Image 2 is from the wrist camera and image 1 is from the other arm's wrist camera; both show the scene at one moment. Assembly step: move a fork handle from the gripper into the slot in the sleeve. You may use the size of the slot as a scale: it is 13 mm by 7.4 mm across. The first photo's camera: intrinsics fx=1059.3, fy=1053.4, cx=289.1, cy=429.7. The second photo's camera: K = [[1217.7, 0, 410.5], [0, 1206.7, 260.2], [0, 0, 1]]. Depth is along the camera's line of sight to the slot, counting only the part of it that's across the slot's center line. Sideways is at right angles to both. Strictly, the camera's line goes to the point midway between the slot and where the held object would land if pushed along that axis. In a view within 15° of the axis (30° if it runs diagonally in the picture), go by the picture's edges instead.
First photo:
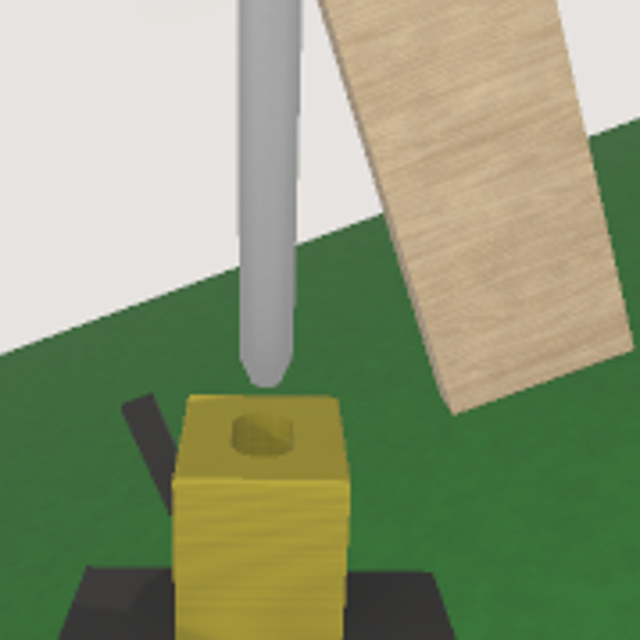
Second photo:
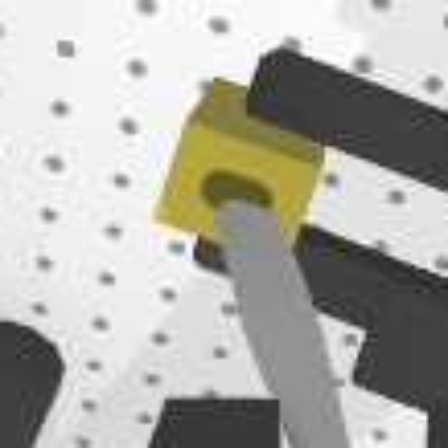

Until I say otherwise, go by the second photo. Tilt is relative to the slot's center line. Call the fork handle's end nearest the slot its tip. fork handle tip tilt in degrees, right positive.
-12

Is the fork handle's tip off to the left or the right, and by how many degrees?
The left, 12°

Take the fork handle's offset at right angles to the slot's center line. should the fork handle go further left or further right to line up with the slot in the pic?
further left

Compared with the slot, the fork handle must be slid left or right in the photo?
Left

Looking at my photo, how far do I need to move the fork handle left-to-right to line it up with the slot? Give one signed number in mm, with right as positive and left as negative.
-3 mm
